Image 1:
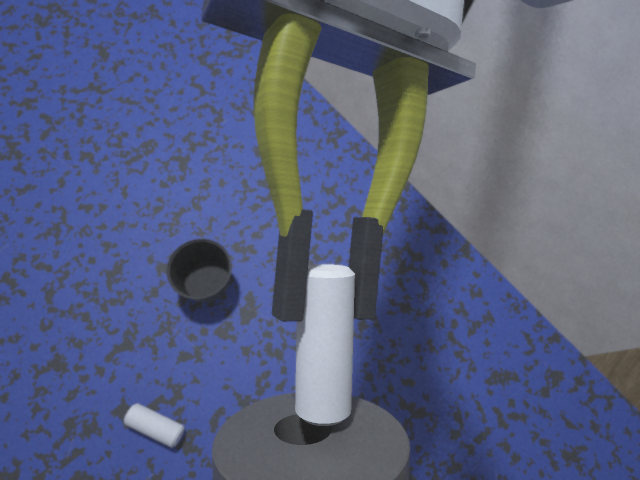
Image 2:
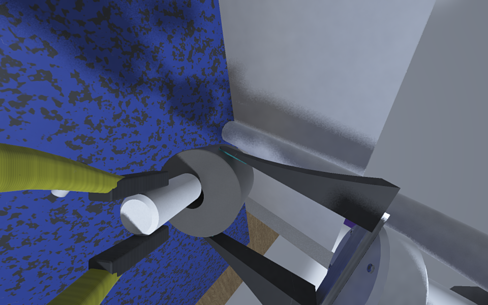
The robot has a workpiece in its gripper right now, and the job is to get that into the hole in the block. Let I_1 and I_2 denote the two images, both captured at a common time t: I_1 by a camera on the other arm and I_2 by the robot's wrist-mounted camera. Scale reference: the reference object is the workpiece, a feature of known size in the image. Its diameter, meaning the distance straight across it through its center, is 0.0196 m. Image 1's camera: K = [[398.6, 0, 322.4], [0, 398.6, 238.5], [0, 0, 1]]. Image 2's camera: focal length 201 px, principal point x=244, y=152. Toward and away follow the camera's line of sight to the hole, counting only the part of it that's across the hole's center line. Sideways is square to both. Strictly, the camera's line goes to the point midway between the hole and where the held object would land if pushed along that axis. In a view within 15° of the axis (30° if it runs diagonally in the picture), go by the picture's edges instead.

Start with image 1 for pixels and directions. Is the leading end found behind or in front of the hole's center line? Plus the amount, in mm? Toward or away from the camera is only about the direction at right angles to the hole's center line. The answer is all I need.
2.6 mm behind
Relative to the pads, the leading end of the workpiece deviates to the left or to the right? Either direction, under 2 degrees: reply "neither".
right
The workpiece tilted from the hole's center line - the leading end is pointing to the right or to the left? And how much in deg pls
1.0 degrees left
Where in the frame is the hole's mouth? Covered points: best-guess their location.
x=303, y=428
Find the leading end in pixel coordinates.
x=323, y=413
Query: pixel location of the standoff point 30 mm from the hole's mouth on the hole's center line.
x=303, y=342
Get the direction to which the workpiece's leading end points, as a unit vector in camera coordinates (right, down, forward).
[-0.02, 1.00, 0.07]
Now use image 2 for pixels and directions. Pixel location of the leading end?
x=189, y=186
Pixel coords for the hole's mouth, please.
x=190, y=195
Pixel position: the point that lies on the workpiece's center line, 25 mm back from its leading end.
x=169, y=198
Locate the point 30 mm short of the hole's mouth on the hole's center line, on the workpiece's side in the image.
x=166, y=212
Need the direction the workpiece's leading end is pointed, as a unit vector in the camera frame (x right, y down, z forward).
[0.18, -0.09, 0.98]
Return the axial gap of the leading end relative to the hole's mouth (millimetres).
3.6
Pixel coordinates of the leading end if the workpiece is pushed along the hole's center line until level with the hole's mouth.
x=191, y=185
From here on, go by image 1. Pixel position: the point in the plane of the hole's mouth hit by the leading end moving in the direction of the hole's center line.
x=323, y=424
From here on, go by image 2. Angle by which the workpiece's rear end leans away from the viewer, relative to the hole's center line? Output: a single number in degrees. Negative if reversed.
-1.0
